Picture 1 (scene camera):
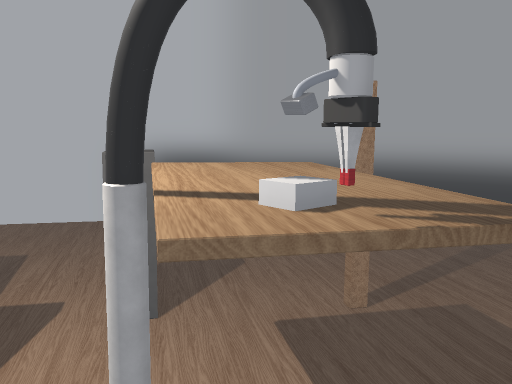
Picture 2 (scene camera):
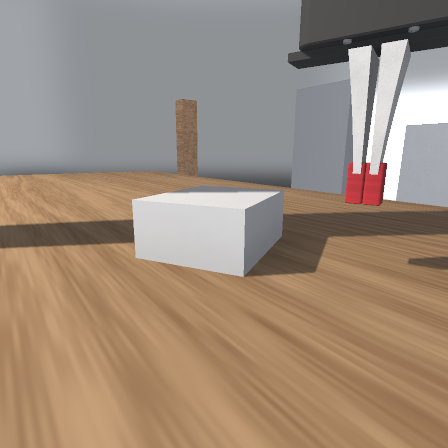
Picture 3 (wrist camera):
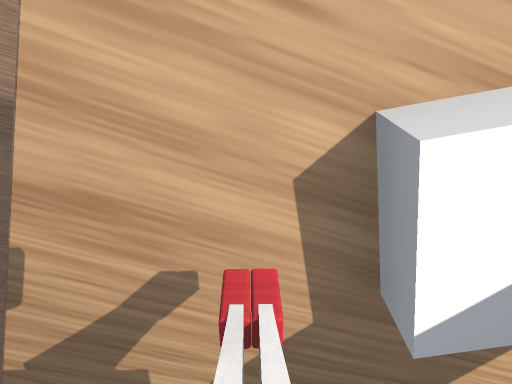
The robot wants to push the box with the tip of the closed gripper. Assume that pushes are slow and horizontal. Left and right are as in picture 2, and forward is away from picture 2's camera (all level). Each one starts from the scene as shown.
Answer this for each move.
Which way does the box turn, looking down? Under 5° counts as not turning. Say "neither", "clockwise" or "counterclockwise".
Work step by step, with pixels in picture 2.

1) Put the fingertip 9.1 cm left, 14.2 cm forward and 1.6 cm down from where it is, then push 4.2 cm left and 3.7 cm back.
Center of mass: [217, 220]
Path: [227, 196] to [187, 201]
Looking along the push, its line passes 6.1 cm right of the center of mass.
Pushing on the right turns it counterclockwise.
Answer: counterclockwise

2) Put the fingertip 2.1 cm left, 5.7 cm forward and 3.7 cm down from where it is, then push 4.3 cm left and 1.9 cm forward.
Center of mass: [217, 220]
Path: [306, 233] to [255, 228]
Looking along the push, its line passes 3.6 cm right of the center of mass.
Pushing on the right turns it counterclockwise.
Answer: counterclockwise

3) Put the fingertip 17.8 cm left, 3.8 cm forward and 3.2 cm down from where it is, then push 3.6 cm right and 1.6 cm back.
Center of mass: [217, 220]
Path: [122, 232] to [162, 237]
Looking along the push, its line passes 4.5 cm right of the center of mass.
Pushing on the right turns it counterclockwise.
Answer: counterclockwise
